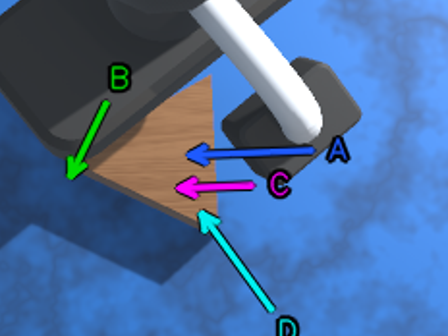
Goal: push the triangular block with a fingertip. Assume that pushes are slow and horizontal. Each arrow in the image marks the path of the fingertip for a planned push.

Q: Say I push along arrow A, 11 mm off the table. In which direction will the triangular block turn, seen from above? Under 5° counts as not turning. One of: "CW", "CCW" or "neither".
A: neither
